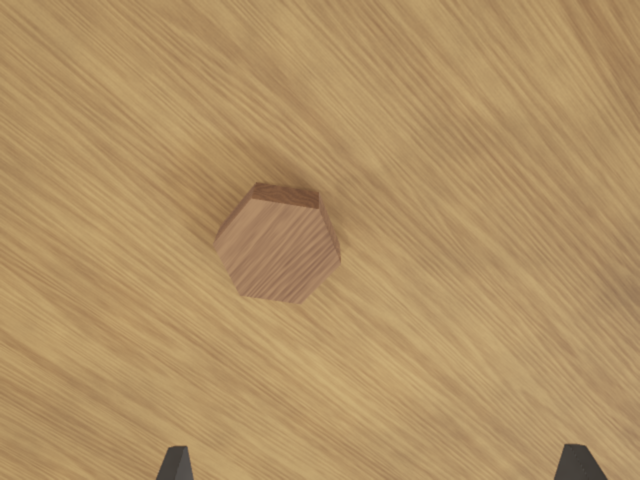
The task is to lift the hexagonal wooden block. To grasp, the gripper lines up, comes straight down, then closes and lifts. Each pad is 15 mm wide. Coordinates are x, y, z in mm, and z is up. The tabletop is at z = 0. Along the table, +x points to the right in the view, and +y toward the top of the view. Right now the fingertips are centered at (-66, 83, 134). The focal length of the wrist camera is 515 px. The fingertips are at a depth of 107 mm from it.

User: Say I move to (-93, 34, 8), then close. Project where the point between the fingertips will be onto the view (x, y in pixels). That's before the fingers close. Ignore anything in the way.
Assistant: (287, 303)

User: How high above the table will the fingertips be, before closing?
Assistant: 8 mm

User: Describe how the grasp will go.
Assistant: A finger catches its edge, and pushes it aside.

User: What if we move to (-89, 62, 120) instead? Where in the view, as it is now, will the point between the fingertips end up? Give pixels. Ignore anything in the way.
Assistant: (274, 473)

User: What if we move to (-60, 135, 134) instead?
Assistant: (432, 242)
